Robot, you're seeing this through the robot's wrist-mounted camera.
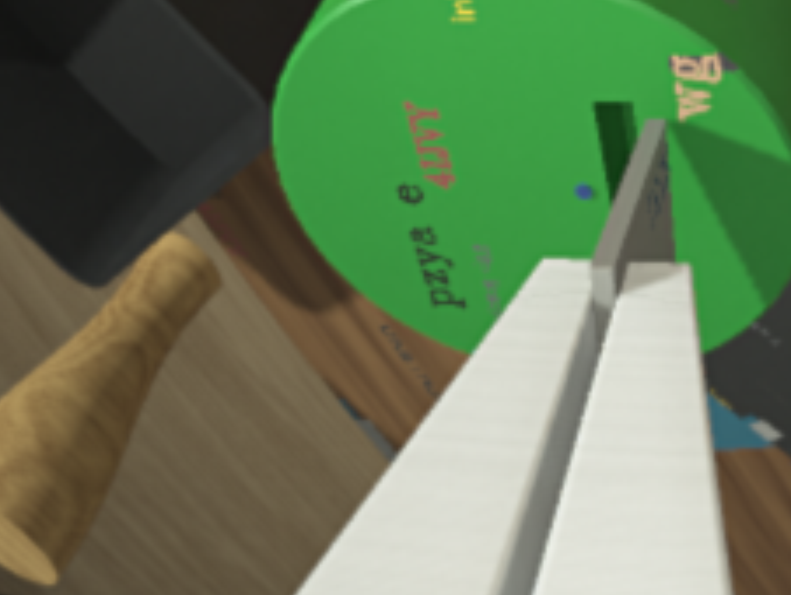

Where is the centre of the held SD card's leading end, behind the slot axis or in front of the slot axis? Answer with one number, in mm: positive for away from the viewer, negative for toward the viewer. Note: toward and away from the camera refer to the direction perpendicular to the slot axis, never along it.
-1
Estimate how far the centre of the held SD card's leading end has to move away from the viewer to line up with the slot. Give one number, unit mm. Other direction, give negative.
1
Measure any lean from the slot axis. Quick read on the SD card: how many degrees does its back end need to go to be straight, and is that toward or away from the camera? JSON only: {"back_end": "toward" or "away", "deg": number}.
{"back_end": "away", "deg": 15}
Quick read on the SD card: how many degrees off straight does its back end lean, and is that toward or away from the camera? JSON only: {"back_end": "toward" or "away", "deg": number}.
{"back_end": "toward", "deg": 15}
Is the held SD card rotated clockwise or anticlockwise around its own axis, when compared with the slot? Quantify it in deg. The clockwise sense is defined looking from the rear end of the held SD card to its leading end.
0 degrees
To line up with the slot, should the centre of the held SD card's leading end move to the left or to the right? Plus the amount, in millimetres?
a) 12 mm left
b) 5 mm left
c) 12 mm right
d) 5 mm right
b
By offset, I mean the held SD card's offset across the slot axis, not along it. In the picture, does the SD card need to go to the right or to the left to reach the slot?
It needs to go to the left.
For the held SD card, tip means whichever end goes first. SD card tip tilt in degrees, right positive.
4
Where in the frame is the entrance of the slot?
(627, 191)
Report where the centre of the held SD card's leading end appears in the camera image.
(663, 217)
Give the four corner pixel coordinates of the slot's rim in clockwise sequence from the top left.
(592, 100), (632, 101), (659, 272), (622, 271)
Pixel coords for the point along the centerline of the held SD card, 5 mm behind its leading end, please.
(657, 238)
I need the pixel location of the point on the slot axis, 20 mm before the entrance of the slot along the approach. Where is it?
(600, 321)
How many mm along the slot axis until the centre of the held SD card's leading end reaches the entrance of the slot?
4 mm
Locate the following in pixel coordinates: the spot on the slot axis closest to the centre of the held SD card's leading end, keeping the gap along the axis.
(621, 217)
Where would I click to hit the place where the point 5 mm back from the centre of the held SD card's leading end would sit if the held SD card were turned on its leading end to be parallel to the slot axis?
(658, 248)
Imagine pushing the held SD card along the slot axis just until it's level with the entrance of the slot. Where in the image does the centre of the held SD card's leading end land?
(668, 191)
